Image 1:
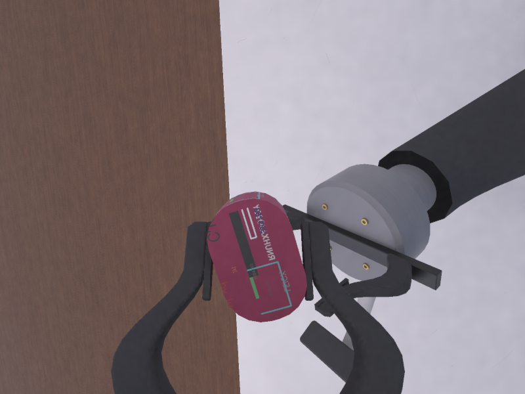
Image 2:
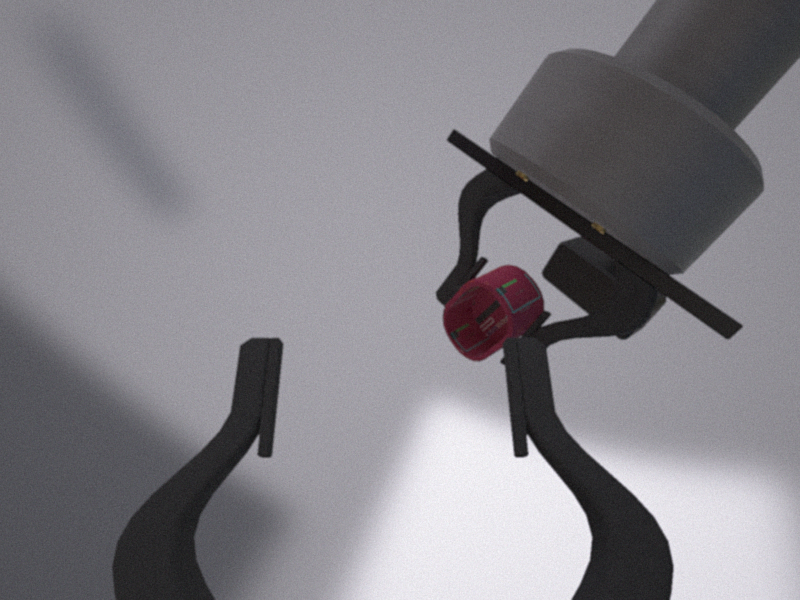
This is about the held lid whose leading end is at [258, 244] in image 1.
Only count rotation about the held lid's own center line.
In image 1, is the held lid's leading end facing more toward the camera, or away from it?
away
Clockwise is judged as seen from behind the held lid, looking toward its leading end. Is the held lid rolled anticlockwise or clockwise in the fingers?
anticlockwise
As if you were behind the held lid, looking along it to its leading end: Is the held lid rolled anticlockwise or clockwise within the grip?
anticlockwise
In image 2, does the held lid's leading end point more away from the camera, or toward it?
toward
